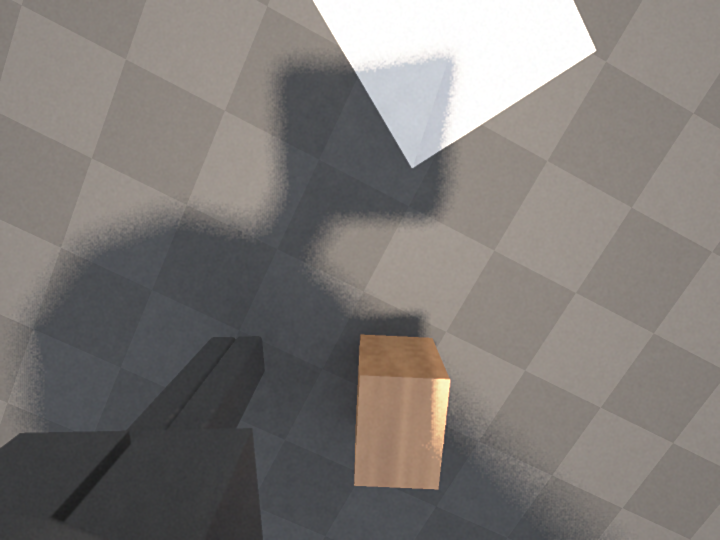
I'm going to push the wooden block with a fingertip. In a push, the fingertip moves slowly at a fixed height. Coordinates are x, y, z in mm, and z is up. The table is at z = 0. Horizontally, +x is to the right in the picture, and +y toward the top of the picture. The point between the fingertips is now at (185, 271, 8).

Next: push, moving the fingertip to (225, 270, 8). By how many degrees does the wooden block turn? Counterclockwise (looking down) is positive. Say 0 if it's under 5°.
-30

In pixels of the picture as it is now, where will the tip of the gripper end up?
(378, 357)

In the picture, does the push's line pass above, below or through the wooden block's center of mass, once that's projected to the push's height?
Above it
